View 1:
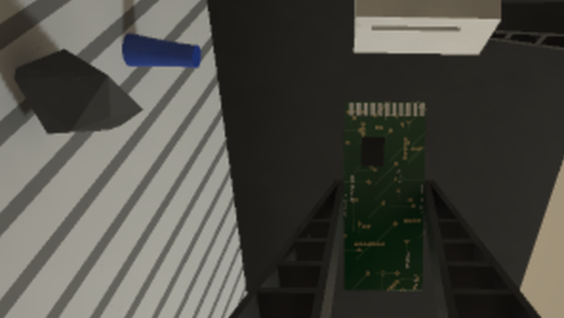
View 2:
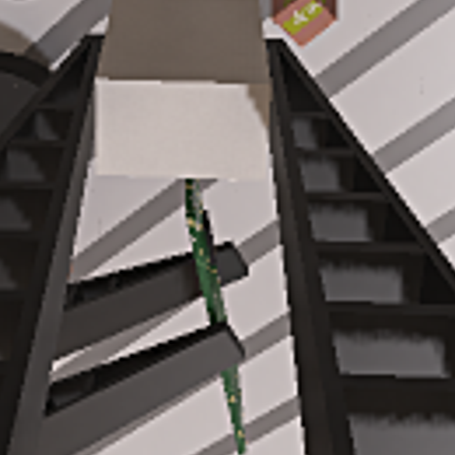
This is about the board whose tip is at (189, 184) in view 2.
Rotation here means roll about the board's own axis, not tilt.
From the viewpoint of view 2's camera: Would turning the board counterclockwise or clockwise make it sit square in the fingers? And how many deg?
6° clockwise
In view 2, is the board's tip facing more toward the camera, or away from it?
toward
